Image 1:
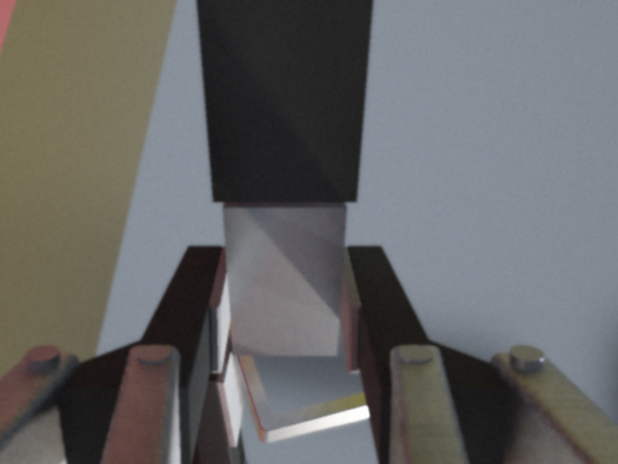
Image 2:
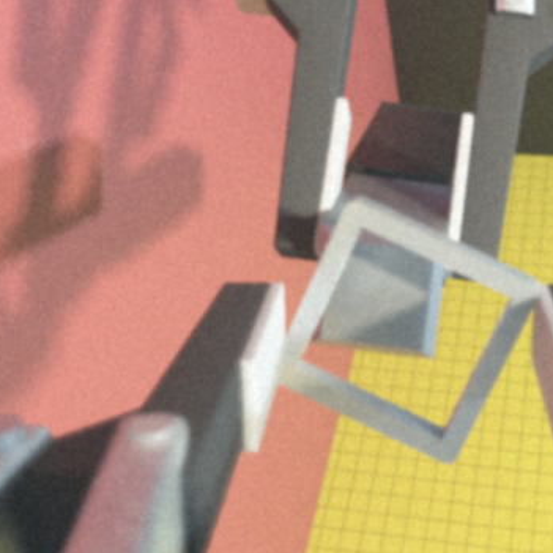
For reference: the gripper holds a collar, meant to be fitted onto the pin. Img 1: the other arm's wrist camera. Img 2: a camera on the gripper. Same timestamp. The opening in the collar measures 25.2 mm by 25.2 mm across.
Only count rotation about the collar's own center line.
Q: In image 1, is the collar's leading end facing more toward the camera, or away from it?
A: toward
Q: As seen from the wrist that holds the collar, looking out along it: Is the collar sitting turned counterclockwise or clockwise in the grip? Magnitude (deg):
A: clockwise, 24 deg
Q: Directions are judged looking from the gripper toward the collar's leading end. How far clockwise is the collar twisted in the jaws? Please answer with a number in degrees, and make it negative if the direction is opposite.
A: 24
